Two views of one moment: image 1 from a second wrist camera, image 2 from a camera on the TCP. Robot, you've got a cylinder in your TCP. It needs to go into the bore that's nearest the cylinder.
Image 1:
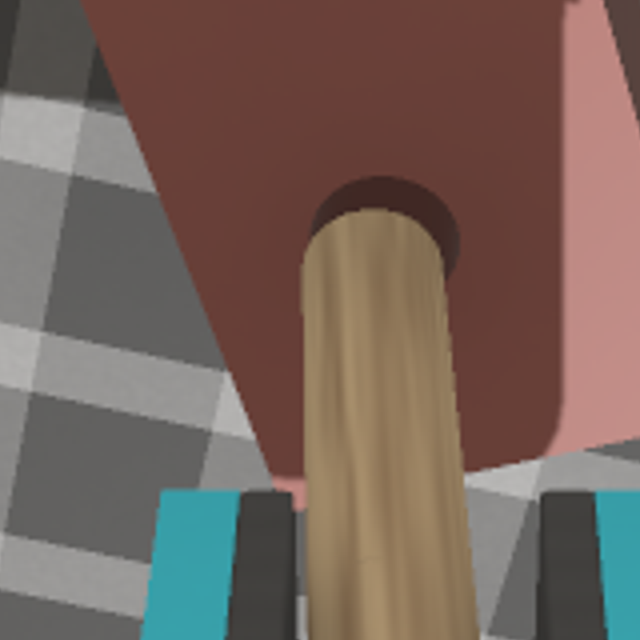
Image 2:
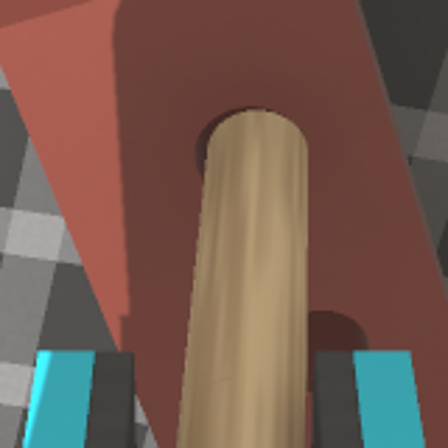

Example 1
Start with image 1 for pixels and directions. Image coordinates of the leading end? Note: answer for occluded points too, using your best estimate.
(372, 269)
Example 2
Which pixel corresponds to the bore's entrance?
(385, 241)
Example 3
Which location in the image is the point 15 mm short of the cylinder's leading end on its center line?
(381, 422)
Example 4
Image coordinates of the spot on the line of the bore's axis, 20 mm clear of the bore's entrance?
(357, 446)
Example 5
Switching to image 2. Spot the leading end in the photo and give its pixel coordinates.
(257, 153)
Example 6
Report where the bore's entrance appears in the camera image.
(248, 153)
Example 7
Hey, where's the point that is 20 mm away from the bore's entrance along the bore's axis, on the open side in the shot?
(268, 313)
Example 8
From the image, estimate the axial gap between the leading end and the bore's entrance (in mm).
1.5
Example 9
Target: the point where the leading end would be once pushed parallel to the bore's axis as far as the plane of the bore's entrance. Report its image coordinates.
(256, 143)
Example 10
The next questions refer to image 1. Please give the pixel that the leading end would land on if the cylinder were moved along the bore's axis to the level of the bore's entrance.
(374, 255)
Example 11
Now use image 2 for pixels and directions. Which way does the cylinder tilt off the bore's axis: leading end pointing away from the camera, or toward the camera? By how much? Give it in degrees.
1° away
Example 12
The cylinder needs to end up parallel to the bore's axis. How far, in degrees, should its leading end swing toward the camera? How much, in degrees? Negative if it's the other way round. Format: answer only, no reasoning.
1
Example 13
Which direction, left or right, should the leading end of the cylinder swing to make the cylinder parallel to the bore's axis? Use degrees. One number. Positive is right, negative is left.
-6
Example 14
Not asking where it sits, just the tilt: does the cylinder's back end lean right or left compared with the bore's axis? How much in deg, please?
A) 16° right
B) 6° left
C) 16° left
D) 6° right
B
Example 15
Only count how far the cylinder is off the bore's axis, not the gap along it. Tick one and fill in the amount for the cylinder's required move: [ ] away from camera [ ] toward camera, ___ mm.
Away from camera, 0.9 mm
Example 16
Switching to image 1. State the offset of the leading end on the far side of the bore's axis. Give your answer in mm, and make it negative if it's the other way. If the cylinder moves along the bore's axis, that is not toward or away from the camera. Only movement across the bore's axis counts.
1.0
